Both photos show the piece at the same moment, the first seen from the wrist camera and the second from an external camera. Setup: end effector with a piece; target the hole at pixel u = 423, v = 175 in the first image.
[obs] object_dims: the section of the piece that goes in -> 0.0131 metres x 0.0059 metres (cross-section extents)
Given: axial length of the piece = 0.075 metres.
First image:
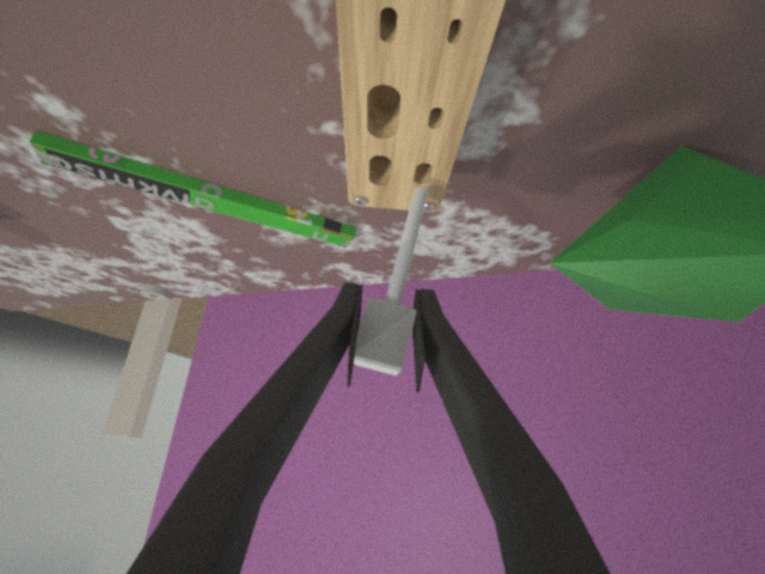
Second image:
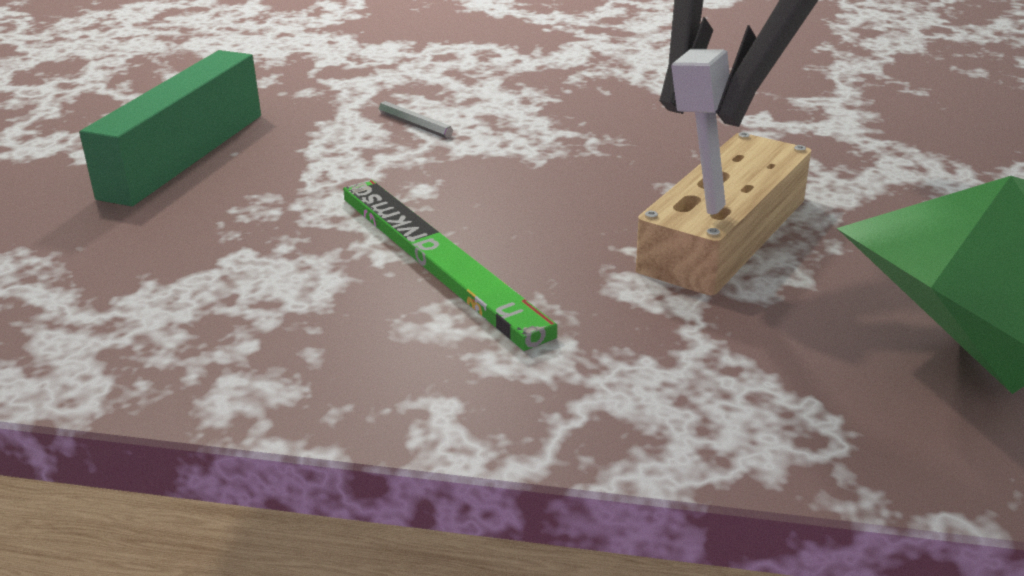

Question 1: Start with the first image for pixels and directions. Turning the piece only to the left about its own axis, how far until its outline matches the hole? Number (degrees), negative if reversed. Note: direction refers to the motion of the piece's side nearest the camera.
0
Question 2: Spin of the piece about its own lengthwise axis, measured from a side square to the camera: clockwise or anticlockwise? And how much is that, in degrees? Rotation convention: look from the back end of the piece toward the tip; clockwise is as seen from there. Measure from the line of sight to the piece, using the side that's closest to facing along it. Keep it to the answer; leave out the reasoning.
Anticlockwise, 1 degree
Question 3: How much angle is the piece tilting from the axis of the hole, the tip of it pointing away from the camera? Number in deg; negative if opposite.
-2
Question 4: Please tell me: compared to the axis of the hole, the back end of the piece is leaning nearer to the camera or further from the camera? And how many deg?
Further, 2 degrees
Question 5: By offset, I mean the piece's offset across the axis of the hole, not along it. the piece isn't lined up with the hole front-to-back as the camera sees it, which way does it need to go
forward, toward the camera
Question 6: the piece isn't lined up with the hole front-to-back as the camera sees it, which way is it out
back, away from the camera
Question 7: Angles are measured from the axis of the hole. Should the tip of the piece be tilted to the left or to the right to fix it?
The tip should be tilted to the left.
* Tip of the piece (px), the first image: (420, 196)
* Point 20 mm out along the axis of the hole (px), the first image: (421, 216)
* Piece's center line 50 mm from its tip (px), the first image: (392, 304)
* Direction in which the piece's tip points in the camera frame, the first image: [0.25, -0.92, 0.32]
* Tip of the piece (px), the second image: (716, 208)
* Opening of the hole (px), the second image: (721, 213)
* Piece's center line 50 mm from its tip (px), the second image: (705, 108)
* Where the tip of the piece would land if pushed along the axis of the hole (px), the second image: (715, 218)
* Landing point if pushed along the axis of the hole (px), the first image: (420, 185)
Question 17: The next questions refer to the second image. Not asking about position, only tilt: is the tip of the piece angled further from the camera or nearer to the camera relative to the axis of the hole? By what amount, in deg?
Nearer, 1 degree
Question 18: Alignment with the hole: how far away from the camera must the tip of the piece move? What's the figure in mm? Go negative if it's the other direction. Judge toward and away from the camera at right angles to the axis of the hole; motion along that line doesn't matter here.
+6
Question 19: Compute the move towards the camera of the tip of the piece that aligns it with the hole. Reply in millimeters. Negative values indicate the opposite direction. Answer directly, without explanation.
-6
